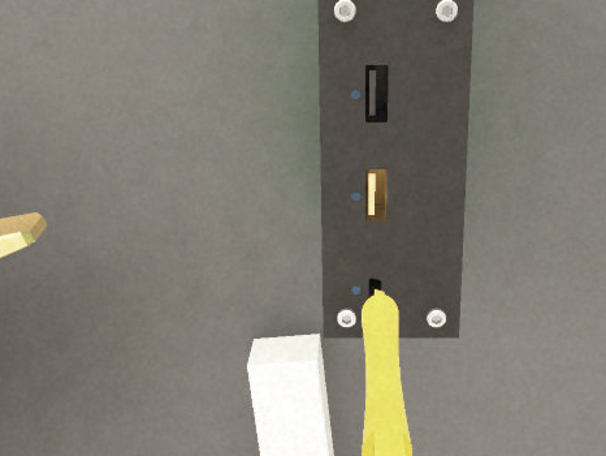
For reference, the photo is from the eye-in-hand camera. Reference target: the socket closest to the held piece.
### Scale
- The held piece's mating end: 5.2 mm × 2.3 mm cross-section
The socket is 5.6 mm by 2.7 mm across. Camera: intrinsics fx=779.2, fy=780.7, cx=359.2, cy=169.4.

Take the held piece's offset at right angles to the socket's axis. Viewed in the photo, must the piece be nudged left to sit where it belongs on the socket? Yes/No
Yes
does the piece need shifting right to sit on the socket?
no
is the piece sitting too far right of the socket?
yes
